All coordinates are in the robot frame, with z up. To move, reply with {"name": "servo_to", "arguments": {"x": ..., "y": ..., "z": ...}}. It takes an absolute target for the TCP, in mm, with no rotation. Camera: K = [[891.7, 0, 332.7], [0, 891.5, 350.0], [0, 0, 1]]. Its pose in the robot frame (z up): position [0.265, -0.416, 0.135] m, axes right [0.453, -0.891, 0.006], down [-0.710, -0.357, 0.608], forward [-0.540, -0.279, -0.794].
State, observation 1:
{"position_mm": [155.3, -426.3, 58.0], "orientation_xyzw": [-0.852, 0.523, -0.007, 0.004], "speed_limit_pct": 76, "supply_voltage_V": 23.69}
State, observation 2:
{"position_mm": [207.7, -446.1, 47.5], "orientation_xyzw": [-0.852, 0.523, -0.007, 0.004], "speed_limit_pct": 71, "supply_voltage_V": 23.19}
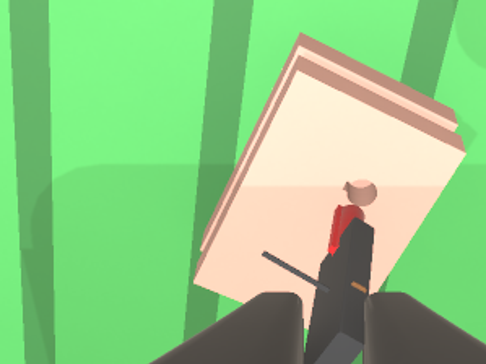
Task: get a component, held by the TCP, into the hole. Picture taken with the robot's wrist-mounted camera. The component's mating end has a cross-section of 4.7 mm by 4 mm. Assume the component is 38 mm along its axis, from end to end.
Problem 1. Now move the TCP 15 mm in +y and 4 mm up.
{"name": "servo_to", "arguments": {"x": 207.7, "y": -431.1, "z": 51.5}}
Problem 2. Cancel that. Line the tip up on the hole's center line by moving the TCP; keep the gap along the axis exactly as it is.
{"name": "servo_to", "arguments": {"x": 211.3, "y": -446.0, "z": 47.5}}
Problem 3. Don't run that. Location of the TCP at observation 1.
[155.3, -426.3, 58.0]
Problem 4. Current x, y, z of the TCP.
[207.7, -446.1, 47.5]
